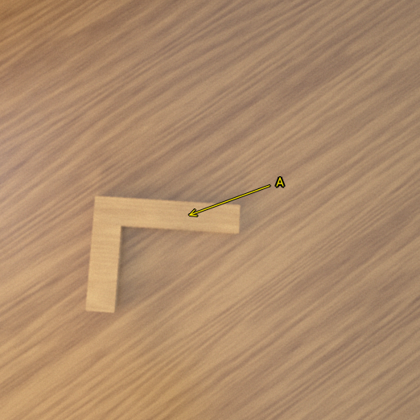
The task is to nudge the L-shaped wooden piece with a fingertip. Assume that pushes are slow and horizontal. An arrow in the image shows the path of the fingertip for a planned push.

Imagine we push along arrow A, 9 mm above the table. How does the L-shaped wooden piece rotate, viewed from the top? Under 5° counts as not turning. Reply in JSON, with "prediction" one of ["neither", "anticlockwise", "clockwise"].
{"prediction": "clockwise"}
